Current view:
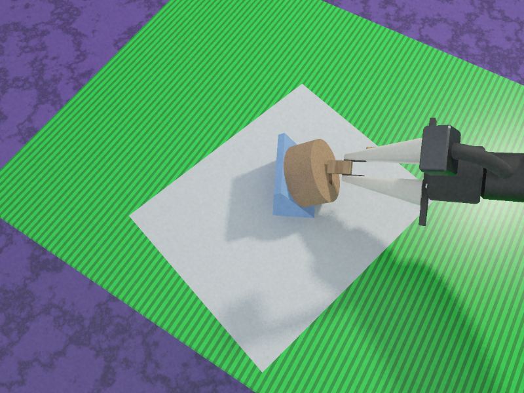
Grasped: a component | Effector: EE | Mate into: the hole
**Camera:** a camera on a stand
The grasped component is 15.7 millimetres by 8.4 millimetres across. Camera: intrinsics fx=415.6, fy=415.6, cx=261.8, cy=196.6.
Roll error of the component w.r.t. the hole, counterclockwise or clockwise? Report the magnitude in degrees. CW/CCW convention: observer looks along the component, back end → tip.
Hard to tell from this view: somewhere between 13° counterclockwise and 49° counterclockwise. A closer look or another angle would help.

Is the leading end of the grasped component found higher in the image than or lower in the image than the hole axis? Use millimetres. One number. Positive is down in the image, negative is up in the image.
-14

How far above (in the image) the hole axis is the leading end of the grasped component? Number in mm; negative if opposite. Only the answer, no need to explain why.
+14

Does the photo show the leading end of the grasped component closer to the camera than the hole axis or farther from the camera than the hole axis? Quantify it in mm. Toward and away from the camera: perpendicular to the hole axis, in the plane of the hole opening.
Can't tell exactly from this view: somewhere between 11 mm closer and 3 mm farther. I'd look again from closer, or from another side.

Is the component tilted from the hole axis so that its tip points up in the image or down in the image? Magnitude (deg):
Up, 15°
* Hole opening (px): [330, 177]
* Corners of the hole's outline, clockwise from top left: [329, 170], [332, 173], [332, 185], [329, 182]
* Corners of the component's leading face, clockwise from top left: [328, 160], [330, 161], [329, 173], [326, 172]
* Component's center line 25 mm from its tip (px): [348, 167]
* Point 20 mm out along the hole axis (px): [345, 174]
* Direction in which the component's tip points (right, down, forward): [-0.84, -0.08, 0.53]
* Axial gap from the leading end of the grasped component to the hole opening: 3 mm
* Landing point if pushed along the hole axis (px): [325, 167]
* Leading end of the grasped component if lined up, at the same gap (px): [333, 177]
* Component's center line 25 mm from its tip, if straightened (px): [347, 162]
